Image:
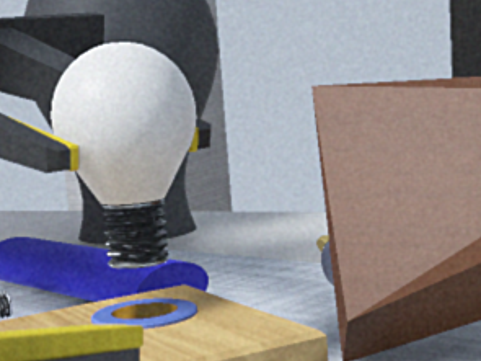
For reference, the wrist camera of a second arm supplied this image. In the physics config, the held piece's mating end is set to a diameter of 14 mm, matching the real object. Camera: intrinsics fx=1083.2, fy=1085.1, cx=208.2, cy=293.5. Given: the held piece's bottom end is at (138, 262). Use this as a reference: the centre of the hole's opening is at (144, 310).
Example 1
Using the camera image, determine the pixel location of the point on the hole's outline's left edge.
(110, 314)
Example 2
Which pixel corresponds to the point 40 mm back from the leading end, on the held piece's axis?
(120, 77)
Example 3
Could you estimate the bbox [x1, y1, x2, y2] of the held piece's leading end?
[108, 256, 169, 269]
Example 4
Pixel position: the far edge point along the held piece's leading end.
(138, 257)
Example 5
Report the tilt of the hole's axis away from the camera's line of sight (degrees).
76 degrees
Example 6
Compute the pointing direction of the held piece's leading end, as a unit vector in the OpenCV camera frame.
[0.08, 0.97, 0.22]
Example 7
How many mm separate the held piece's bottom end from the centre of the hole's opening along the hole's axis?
10.9 mm
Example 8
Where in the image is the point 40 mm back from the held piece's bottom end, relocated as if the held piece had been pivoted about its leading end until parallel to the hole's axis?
(120, 77)
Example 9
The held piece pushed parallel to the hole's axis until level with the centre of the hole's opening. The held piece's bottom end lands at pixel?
(143, 310)
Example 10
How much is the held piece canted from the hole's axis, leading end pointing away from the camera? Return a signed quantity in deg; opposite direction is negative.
-1
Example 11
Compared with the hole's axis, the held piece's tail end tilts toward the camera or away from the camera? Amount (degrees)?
Away, 1 degree
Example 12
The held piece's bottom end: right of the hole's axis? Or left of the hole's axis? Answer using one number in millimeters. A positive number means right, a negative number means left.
-0.1
